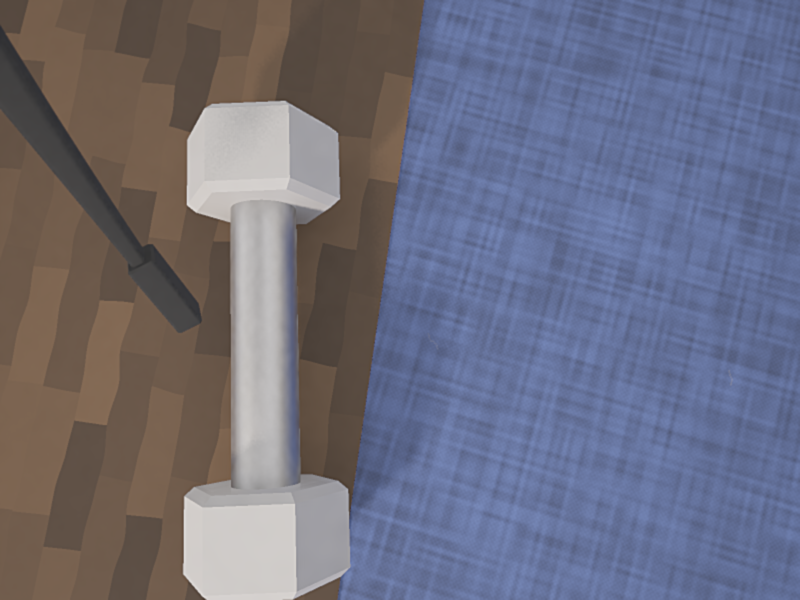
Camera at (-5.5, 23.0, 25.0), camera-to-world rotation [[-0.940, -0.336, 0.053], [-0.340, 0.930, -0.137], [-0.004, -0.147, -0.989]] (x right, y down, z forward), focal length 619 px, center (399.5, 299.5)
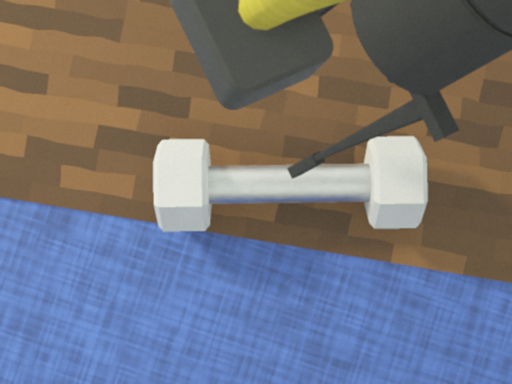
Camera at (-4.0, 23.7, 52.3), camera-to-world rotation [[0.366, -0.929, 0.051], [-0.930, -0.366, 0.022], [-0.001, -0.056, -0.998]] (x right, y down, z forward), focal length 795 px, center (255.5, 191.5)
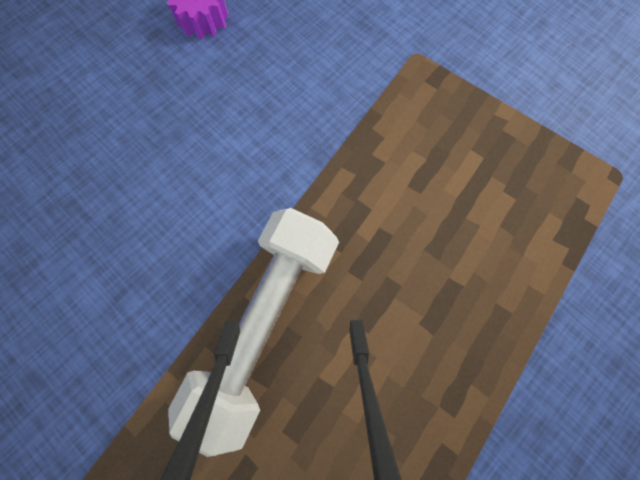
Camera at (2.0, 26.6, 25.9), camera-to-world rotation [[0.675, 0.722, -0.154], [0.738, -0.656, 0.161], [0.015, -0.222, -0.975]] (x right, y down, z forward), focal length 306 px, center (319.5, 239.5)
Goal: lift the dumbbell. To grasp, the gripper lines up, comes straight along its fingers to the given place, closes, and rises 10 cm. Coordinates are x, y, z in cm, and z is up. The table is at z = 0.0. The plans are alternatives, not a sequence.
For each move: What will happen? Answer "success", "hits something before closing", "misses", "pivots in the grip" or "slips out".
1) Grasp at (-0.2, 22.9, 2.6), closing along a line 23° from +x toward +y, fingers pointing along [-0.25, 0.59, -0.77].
success
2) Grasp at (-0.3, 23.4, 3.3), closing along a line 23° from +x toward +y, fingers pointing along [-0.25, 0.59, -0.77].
slips out
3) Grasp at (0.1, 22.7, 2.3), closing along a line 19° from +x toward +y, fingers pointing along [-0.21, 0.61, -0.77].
success
